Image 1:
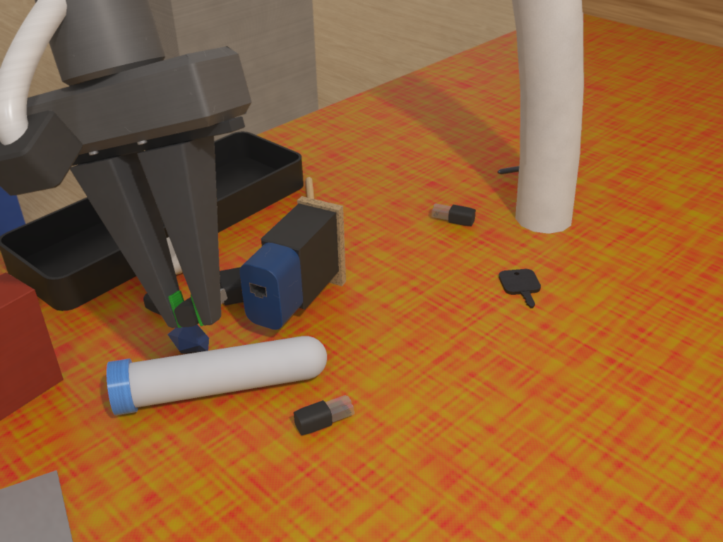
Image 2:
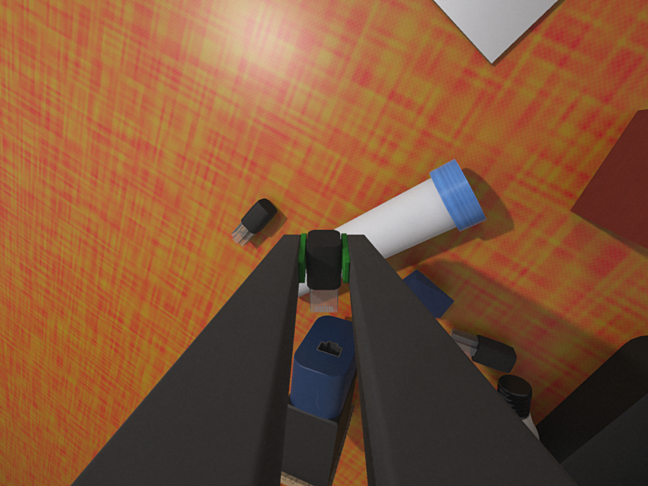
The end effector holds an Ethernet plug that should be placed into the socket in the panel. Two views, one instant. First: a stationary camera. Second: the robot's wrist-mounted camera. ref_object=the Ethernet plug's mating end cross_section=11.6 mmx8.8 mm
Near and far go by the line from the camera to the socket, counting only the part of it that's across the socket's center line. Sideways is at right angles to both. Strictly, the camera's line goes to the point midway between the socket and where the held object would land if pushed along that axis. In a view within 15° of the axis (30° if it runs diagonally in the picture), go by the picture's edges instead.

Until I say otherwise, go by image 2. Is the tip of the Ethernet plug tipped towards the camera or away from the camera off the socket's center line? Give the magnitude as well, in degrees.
12° away
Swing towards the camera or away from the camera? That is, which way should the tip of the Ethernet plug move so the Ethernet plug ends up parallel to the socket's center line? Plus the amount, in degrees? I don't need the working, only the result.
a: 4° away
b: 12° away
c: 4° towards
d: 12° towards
d
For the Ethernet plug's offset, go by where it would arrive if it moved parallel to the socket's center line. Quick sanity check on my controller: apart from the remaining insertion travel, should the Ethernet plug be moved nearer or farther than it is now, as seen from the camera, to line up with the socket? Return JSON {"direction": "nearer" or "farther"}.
{"direction": "farther"}
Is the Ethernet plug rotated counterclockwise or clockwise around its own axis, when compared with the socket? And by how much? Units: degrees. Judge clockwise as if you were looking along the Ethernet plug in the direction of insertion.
19° counterclockwise
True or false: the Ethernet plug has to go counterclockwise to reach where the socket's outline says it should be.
False.
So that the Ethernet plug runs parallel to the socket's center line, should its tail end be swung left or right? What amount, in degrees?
5° right
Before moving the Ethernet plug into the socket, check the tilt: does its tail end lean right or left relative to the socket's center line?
Left
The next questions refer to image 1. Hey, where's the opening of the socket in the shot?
x=258, y=289
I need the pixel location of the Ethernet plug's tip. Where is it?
x=218, y=294
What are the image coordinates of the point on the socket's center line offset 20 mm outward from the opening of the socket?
x=241, y=306
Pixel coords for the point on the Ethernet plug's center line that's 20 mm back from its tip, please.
x=199, y=306
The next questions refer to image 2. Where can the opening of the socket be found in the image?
x=329, y=348
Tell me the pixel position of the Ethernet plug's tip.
x=324, y=307
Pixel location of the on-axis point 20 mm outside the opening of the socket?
x=334, y=318
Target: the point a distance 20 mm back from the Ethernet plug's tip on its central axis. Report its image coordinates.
x=324, y=270
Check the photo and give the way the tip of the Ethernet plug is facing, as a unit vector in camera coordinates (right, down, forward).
[0.00, 0.85, 0.52]
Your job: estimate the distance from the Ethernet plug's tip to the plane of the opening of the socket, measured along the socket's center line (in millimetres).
40
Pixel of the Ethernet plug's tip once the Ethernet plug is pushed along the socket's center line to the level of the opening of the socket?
x=314, y=379
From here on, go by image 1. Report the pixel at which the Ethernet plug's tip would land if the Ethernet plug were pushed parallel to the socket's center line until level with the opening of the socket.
x=254, y=259
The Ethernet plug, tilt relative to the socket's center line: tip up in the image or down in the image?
Down
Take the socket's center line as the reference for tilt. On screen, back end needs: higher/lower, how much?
Lower, 6°
